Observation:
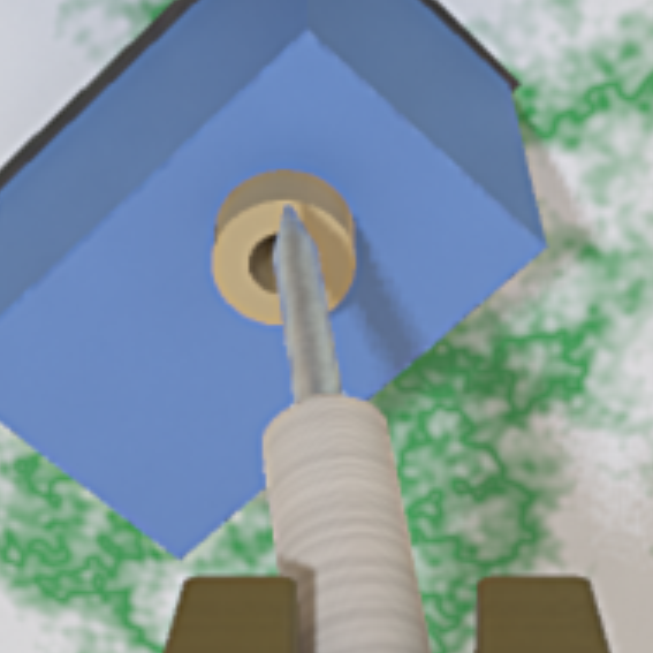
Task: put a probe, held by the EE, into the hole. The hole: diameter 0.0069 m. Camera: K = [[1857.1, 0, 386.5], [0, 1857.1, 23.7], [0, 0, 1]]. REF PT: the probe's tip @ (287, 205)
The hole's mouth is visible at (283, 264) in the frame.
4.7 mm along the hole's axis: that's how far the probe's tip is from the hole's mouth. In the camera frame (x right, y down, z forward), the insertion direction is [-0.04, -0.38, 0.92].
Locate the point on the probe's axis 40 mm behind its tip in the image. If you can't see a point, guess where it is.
(347, 575)
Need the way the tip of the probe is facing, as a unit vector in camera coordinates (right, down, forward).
[-0.15, -0.63, 0.76]
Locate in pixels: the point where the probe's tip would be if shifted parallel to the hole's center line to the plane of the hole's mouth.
(288, 182)
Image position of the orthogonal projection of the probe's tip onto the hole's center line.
(283, 289)
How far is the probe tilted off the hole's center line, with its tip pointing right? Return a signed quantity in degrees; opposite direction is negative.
-7.5
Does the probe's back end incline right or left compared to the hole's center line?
Right
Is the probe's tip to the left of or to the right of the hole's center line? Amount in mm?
Right, 0.2 mm
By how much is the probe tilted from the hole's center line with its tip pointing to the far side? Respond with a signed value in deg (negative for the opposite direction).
-16.3
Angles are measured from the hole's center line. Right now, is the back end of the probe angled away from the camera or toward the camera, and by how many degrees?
Away from the camera, 16.3 degrees
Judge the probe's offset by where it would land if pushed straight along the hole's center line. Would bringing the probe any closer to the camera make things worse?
Yes
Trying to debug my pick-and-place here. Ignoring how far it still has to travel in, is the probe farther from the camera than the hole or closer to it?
Closer
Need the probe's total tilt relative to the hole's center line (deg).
17.9°
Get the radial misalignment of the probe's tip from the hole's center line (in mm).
8.9 mm
